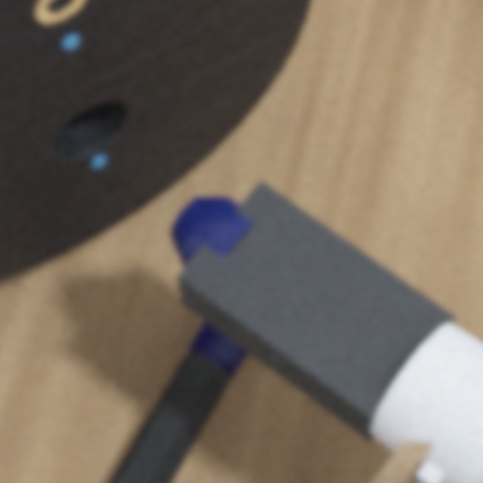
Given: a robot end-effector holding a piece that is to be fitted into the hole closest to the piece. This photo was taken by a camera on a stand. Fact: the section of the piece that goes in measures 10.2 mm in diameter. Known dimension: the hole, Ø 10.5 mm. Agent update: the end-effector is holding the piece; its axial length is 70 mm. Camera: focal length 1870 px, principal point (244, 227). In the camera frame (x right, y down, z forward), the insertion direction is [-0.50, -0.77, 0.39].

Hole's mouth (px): (91, 130)
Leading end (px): (186, 217)
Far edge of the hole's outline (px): (101, 146)
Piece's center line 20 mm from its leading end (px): (317, 311)

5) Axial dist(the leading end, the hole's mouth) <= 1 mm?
No
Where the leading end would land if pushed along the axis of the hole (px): (114, 105)
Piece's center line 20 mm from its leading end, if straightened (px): (270, 348)

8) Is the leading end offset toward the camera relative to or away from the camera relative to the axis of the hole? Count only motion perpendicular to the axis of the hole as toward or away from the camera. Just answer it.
Toward

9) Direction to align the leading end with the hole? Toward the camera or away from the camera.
Away

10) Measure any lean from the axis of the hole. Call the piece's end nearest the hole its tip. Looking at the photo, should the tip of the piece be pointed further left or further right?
It should be pointed further right.
